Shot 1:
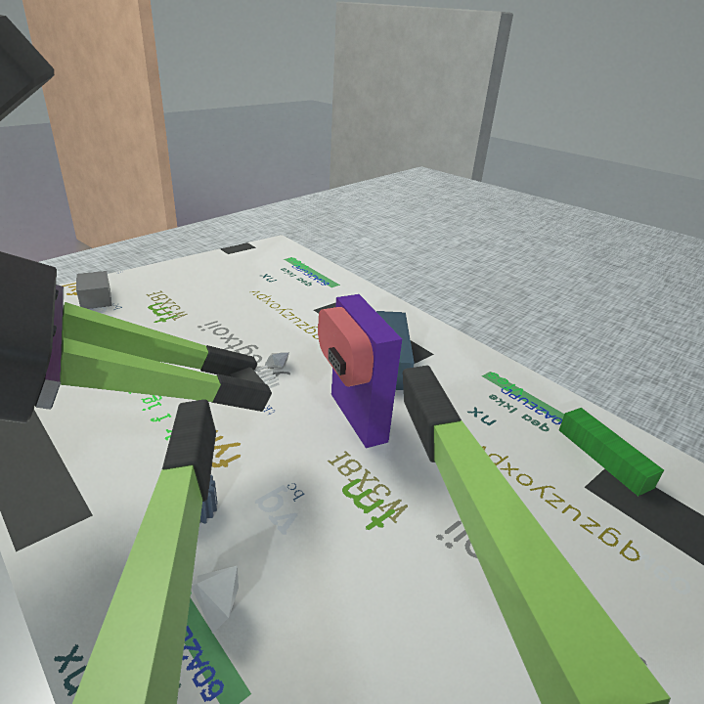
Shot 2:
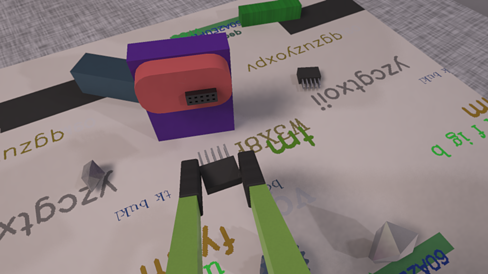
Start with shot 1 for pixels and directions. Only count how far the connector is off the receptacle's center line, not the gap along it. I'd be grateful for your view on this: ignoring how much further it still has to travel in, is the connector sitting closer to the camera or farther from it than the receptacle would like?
closer
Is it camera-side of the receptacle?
Yes.
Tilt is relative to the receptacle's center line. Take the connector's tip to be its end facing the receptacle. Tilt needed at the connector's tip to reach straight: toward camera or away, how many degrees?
Toward, 6°
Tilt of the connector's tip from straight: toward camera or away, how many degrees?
Away, 6°
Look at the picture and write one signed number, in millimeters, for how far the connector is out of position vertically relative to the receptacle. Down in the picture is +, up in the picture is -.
+0.9 mm
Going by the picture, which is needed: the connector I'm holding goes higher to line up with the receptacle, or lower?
higher
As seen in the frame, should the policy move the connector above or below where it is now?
Above
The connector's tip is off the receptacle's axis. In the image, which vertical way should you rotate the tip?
Down
